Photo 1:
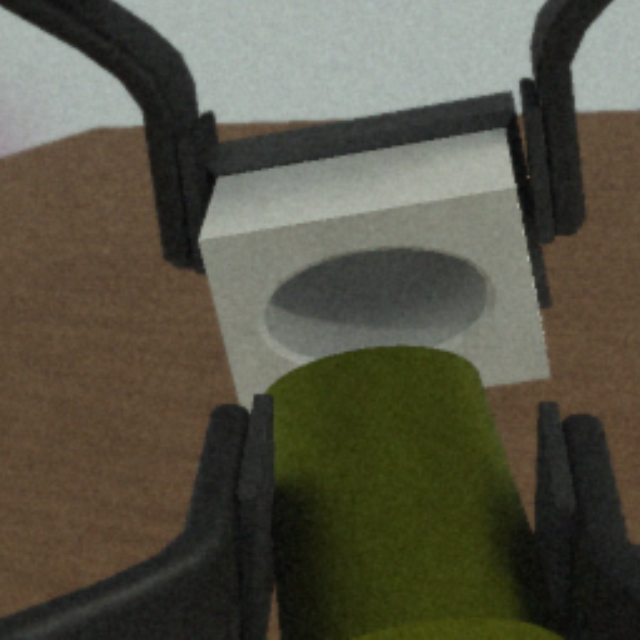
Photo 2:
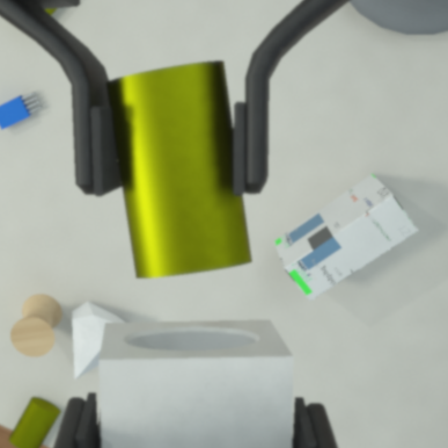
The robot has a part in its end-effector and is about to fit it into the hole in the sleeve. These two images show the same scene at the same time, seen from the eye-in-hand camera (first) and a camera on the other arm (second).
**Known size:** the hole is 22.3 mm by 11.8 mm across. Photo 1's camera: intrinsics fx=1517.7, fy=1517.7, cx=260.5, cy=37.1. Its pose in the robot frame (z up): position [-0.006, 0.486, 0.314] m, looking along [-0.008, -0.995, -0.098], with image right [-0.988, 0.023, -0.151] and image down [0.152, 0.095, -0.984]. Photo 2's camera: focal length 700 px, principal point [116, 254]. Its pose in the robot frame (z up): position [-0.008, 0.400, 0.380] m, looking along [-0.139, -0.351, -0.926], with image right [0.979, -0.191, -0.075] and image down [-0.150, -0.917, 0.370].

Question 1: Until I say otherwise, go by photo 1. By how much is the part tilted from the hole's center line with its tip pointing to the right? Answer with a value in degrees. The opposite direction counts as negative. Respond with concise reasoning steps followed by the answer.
Tip at [370, 394]
20 mm back along its center line: [401, 542]
If it were straight, that would be at [363, 526]
The difference has a component of 38.1 px to the right
At about 12.83 px/mm, that's 38.1 / 12.83 = 3.0 mm
Its rear end leans asin(3.0 / 20) = 9° that way, so its tip points to the left
Answer: -9
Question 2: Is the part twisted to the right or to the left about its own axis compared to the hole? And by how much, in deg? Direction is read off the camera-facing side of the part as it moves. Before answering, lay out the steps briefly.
Across its tip, its midline runs from [261, 409] to [478, 378]
Matched to the hole, that would run from [263, 418] to [477, 370]
So it's rolled about 5° to the right
Answer: Right, 5°
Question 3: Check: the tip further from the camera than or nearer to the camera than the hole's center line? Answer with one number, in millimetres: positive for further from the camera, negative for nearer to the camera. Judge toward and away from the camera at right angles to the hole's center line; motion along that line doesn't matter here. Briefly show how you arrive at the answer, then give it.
Photo 1: tip at [370, 394], hole at [375, 309]
Photo 2: tip at [193, 269], hole at [191, 338]
Let g be the gap along the axis, d the offset away from photo 1's camera, and s the offset to the right in photo 1
s ≈ -0.1 mm
In photo 1 it looks 7.6 mm out along the axis: 0.46 g + 0.89 d = 7.6
In photo 2 it looks 11.8 mm out along the axis: 0.95 g + 0.31 d + 0.05 s = 11.8
Solving: g = 11.6 mm, d = 2.5 mm
Answer: 2.5
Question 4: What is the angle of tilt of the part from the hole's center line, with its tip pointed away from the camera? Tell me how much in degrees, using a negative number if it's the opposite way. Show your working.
If it were straight, the part would be seen about 30° from end-on
It's seen about 35° from end-on
Its rear end leans 35 - 30 = 5° further from the camera, so its tip points nearer to the camera
Answer: -5
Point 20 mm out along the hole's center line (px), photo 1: [370, 418]
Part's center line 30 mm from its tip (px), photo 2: [167, 96]
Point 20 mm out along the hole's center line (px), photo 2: [189, 223]
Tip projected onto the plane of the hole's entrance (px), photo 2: [194, 333]
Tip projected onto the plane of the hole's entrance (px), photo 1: [372, 333]
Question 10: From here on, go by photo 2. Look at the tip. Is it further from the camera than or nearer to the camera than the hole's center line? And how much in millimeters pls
Further, 2.6 mm
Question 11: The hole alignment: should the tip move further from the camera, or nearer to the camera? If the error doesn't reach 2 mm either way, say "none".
Nearer
